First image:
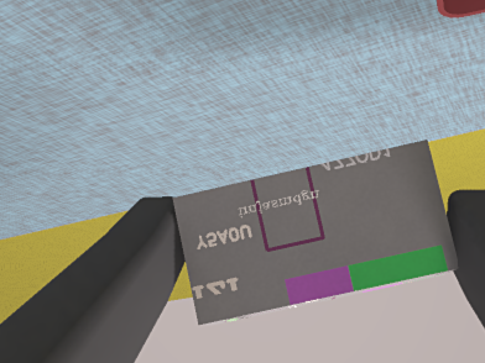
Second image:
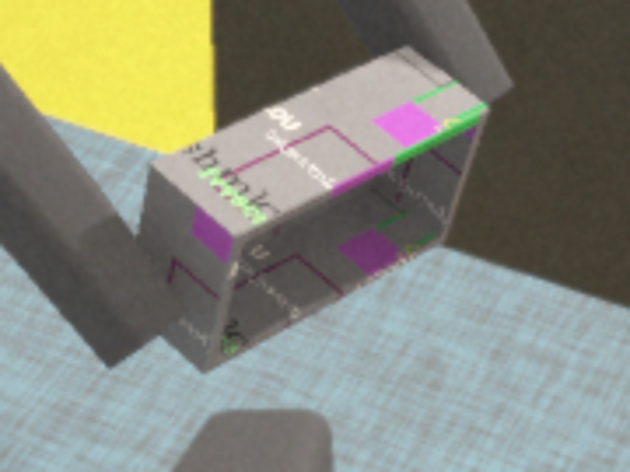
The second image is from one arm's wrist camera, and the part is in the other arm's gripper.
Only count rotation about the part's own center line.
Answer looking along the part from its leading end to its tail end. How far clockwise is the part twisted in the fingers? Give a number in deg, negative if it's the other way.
12
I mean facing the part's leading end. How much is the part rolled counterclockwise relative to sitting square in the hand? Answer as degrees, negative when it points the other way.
-12
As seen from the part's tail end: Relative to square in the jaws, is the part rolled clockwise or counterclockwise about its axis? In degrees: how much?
Counterclockwise, 12°
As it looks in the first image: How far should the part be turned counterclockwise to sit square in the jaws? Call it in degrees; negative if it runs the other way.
-12
